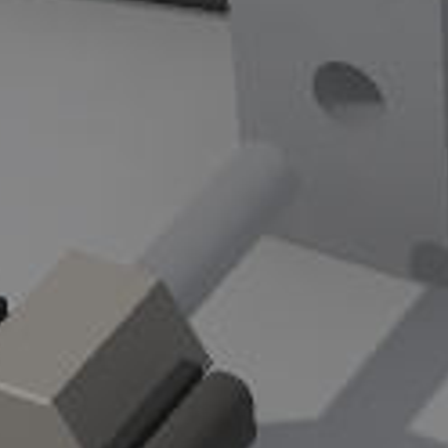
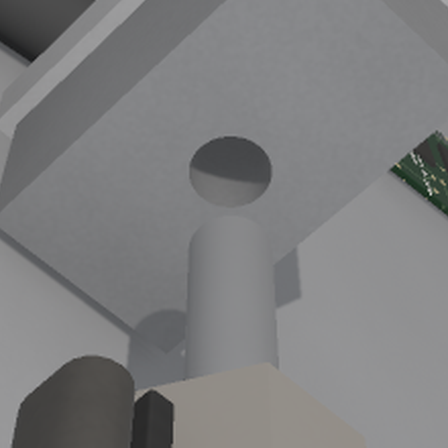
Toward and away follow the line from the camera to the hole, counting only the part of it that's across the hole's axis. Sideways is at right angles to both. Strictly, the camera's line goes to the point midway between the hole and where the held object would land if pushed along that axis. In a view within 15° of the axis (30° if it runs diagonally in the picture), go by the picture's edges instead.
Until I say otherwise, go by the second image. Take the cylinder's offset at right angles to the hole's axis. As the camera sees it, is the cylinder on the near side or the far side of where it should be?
the near side

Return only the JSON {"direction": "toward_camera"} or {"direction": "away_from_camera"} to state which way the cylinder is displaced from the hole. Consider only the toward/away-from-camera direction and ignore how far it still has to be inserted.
{"direction": "toward_camera"}

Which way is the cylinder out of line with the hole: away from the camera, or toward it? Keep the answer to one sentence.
It is out of line toward the camera.
